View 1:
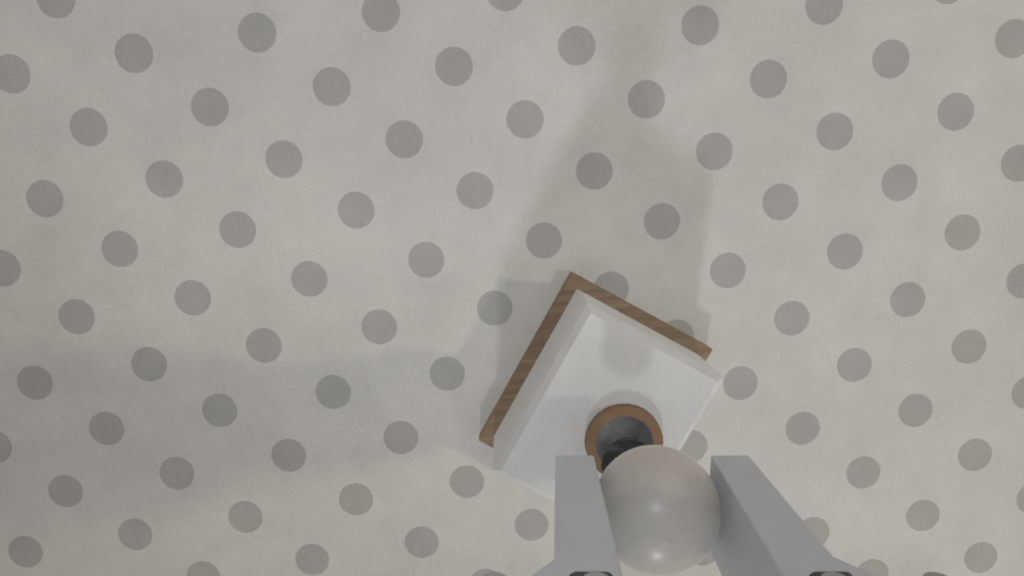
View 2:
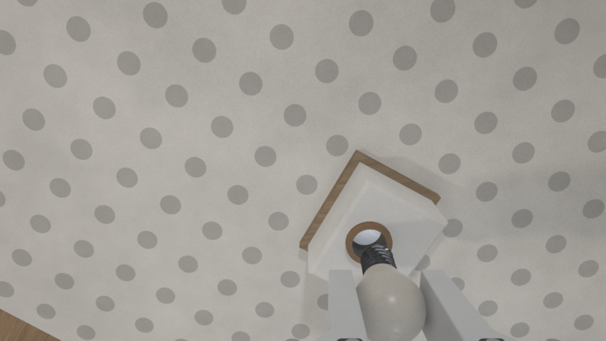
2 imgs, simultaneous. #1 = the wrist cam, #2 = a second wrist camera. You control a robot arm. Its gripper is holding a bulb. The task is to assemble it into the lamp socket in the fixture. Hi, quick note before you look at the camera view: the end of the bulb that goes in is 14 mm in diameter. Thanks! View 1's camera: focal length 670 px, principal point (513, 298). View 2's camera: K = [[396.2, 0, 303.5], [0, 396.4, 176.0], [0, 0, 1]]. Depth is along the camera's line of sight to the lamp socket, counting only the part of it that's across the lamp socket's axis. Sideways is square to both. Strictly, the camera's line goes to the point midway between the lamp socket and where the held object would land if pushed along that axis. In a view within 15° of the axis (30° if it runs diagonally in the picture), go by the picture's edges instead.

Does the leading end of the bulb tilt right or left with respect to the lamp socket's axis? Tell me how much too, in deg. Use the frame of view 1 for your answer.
3.0° left
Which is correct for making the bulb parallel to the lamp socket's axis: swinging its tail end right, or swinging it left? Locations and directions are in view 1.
Left
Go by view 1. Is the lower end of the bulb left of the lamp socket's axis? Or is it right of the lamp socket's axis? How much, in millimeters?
1.4 mm left
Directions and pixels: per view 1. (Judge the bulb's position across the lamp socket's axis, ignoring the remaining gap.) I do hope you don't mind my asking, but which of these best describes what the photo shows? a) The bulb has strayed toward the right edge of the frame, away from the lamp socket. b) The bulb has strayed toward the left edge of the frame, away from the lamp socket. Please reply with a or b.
b
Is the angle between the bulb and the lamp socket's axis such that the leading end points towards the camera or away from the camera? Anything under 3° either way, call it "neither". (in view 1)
Away
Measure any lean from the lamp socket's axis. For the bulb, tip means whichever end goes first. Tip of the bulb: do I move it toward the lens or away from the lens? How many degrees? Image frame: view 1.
Toward the lens, 4.5°
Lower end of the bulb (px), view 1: (627, 463)
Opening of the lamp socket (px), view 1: (624, 443)
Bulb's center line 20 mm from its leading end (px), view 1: (645, 491)
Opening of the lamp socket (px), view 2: (369, 245)
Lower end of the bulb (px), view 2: (376, 256)
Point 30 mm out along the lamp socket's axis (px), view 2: (380, 284)
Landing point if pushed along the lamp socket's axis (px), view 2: (372, 243)
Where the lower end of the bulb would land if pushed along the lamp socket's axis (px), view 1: (620, 446)
